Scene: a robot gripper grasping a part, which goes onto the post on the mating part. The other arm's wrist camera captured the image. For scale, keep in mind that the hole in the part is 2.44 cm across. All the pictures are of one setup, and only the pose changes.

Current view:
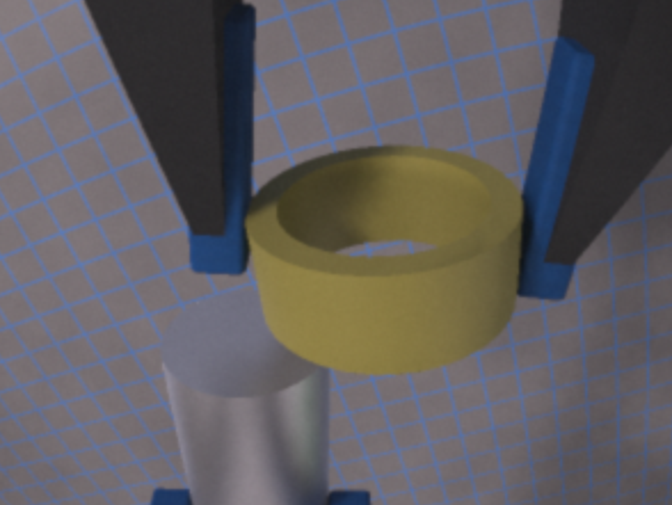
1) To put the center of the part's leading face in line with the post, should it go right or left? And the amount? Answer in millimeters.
18.2 mm left

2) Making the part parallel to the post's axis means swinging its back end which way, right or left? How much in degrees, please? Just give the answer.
6° right

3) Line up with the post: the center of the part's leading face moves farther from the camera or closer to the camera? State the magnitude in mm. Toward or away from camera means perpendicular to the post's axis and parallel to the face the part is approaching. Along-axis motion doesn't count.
0.6 mm closer

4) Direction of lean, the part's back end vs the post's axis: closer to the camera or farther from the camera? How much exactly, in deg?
0°
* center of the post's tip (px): (245, 338)

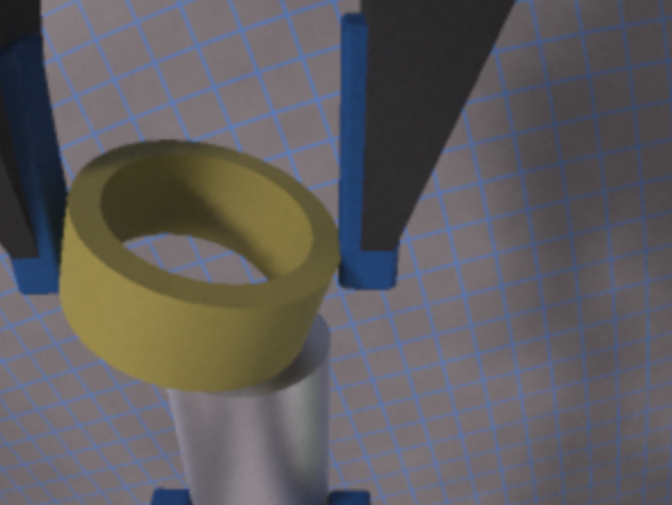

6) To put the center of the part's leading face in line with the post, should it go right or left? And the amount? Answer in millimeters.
6.8 mm right

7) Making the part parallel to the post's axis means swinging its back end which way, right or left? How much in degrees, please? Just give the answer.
17° left

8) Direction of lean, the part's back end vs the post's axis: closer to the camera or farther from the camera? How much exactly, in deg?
8° closer
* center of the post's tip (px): (245, 338)

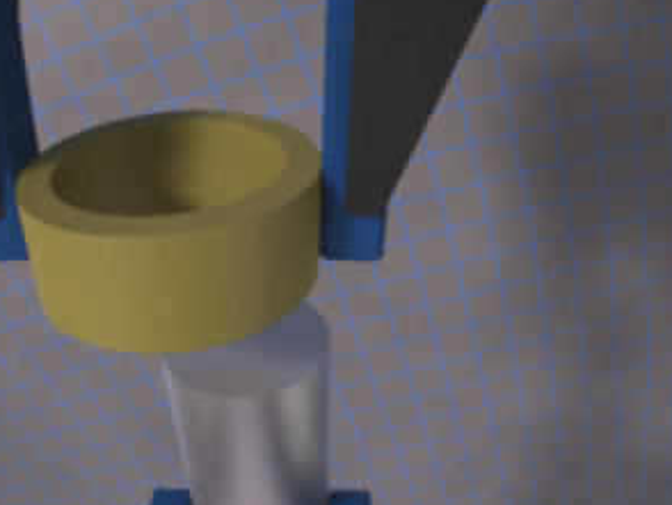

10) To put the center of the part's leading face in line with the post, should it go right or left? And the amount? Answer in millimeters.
7.0 mm right

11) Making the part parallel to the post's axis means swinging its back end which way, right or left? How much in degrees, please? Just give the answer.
2° left

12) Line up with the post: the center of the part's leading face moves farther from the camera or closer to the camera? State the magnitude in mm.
3.8 mm farther

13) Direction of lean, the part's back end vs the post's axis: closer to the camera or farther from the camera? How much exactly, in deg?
0°
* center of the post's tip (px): (245, 338)

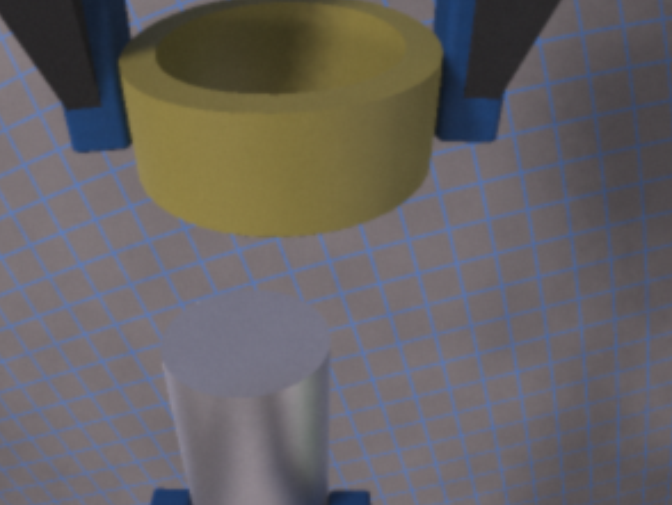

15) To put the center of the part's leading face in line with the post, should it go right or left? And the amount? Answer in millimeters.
5.8 mm left

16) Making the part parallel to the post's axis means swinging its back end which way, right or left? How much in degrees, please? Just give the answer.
1° right

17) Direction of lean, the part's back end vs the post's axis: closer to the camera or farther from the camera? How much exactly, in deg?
8° closer
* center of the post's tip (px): (245, 338)

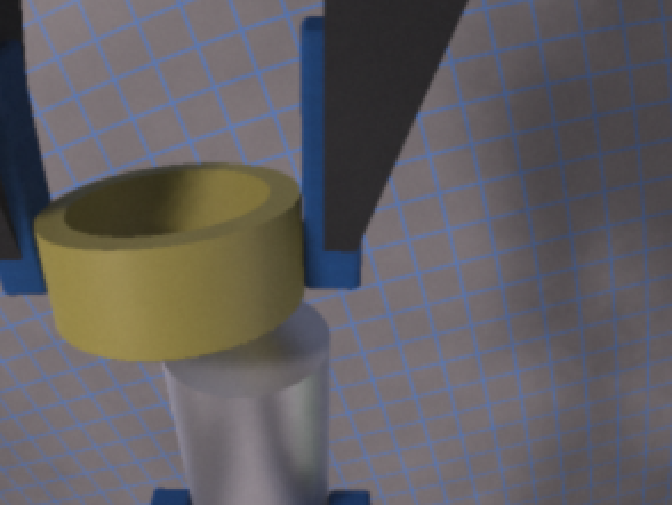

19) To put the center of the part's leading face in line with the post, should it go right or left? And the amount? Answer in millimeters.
7.7 mm right

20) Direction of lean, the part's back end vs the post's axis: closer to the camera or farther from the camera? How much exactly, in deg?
9° farther
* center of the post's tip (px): (245, 338)

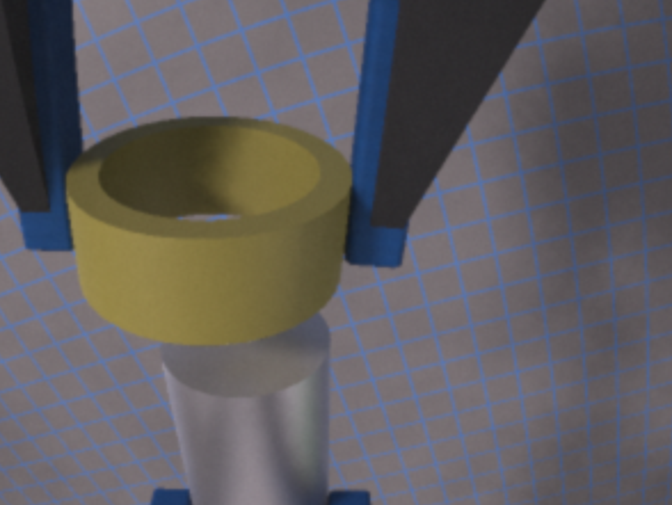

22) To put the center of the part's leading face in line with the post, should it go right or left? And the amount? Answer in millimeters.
3.4 mm right

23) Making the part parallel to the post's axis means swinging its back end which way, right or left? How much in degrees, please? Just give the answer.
4° left

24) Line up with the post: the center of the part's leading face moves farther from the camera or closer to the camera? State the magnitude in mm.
0.7 mm closer

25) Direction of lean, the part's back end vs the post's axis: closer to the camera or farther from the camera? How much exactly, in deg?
1° closer
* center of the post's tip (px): (245, 338)

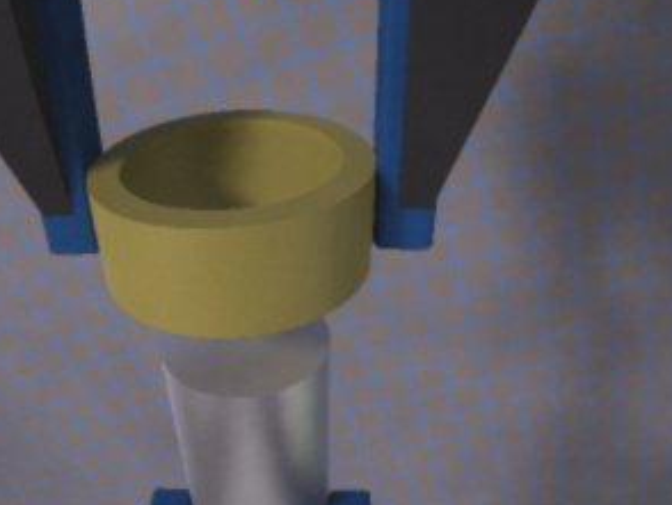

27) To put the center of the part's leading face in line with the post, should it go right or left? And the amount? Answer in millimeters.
0.0 mm

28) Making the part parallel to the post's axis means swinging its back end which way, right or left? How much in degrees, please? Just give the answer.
0°

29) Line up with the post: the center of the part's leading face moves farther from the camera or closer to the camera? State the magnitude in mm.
0.0 mm

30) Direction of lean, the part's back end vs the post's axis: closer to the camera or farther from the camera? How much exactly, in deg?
0°
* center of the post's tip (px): (245, 338)

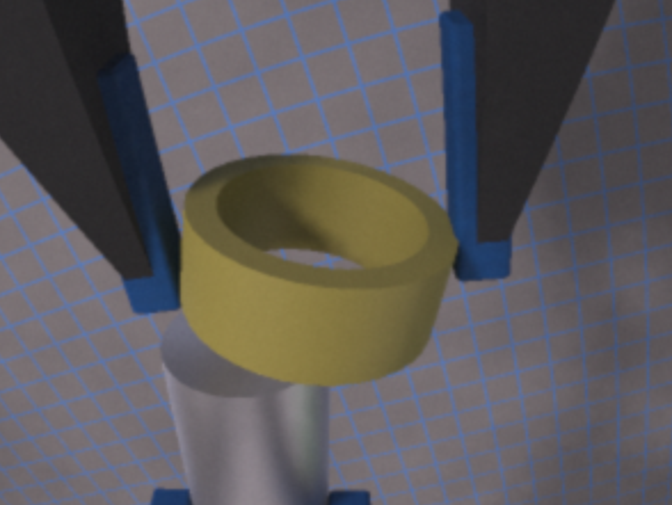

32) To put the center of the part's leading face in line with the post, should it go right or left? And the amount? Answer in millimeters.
8.2 mm left

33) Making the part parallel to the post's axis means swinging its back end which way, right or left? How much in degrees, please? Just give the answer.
8° left
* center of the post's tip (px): (245, 338)
